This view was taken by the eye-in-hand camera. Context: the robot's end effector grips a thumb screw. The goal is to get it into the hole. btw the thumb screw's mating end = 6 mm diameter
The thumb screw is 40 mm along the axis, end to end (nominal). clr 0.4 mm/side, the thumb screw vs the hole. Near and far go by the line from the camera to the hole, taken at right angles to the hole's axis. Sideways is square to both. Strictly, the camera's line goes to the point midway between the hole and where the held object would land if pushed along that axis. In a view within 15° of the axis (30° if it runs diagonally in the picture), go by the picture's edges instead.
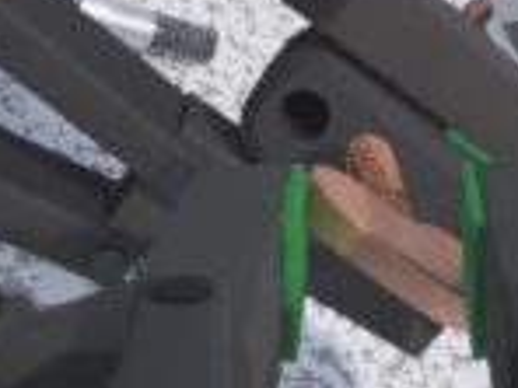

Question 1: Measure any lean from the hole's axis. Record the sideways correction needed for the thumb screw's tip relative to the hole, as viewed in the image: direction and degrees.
Right, 8°
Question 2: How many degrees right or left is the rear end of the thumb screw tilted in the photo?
8° right.
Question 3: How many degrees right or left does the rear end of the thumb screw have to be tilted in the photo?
8° left.
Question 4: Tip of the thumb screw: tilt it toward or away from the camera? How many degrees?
Toward, 3°
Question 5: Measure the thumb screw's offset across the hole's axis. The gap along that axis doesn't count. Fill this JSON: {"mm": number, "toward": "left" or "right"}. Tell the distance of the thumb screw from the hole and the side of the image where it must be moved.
{"mm": 9.2, "toward": "left"}
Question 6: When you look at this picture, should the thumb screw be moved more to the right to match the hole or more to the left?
left
